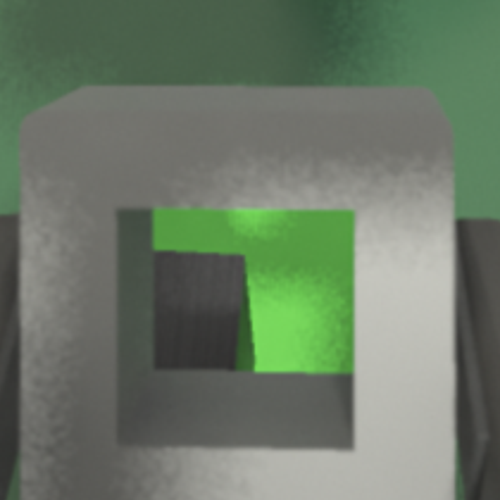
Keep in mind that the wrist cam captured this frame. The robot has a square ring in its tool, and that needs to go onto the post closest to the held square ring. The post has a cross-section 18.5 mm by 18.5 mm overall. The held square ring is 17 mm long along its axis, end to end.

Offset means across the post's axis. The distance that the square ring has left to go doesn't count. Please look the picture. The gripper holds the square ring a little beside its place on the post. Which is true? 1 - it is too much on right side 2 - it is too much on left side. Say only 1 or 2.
1

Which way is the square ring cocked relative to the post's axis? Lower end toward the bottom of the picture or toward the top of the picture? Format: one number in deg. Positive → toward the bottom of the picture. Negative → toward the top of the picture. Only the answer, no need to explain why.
-33

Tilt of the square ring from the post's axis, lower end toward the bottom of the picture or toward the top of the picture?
up

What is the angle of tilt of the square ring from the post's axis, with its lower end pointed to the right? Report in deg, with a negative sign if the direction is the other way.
3

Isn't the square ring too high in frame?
No

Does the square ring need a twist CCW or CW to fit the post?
It needs a 3° twist CW.

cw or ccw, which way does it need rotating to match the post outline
cw

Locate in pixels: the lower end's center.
x=253, y=270

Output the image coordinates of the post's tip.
x=163, y=325

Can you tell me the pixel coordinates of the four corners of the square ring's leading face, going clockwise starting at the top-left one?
x=71, y=85, x=437, y=86, x=439, y=457, x=72, y=450

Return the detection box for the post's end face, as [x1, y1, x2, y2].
[74, 246, 245, 411]

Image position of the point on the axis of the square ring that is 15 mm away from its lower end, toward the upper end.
x=236, y=322

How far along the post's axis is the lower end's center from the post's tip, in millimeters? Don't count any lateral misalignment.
Unclear when looking along the axis: roughly 17 to 32 mm. A side view would help.

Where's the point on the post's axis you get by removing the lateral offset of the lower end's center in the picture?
x=136, y=255

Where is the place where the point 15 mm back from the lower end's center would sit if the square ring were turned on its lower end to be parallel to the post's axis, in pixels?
x=249, y=220

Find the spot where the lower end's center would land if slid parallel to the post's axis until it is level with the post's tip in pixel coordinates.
x=259, y=337
